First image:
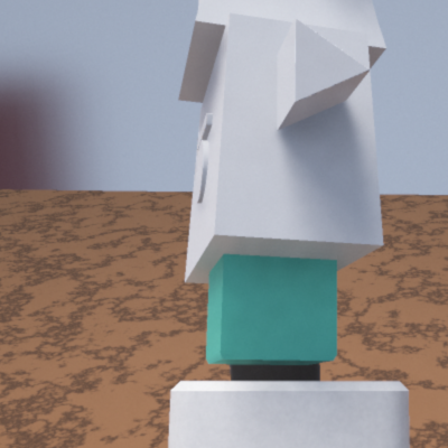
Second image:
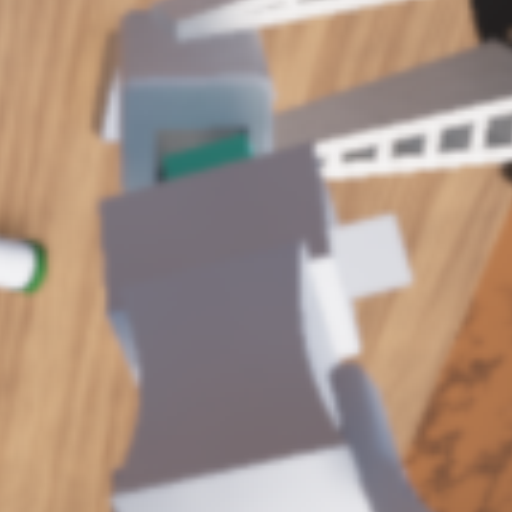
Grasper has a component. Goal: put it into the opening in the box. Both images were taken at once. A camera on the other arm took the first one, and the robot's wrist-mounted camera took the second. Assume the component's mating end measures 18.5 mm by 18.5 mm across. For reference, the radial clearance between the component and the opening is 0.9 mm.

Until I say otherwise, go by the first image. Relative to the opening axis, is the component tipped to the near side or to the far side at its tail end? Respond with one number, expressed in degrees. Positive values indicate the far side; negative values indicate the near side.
1
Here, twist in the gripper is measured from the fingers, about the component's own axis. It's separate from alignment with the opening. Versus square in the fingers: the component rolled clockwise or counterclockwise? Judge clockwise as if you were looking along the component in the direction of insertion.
clockwise
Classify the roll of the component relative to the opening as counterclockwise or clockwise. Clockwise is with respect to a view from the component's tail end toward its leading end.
counterclockwise
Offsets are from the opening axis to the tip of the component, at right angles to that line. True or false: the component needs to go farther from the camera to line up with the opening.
True
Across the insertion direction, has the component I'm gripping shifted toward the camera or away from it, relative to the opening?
It has shifted toward the camera.
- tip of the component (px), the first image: [268, 362]
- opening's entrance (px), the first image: [272, 381]
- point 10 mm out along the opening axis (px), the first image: [273, 322]
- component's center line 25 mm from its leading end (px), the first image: [271, 217]
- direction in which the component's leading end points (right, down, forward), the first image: [0.00, 0.98, -0.22]
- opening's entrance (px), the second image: [201, 168]
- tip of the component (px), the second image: [216, 177]
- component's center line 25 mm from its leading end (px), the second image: [224, 244]
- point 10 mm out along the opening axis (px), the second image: [204, 192]
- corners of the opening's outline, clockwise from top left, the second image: [154, 129], [248, 126], [246, 204], [156, 207]
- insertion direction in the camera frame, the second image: [0.00, -0.53, 0.84]
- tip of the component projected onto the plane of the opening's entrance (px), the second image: [215, 169]
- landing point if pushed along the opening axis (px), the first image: [267, 381]
